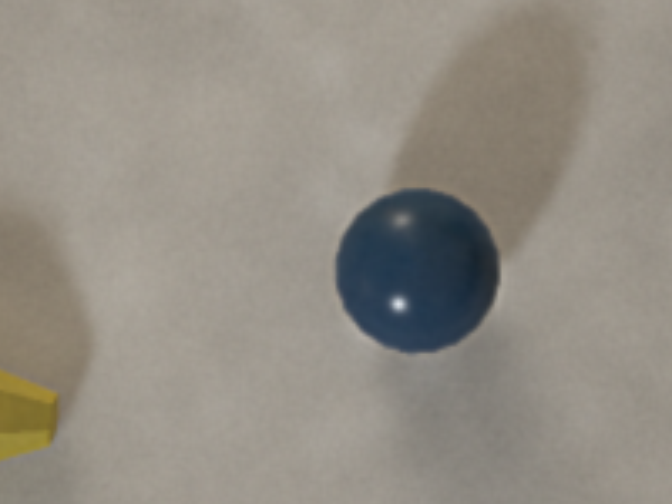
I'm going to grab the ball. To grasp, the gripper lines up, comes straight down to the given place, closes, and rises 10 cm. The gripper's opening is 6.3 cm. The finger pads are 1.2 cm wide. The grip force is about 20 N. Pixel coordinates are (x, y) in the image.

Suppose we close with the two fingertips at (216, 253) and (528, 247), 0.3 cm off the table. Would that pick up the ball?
Yes
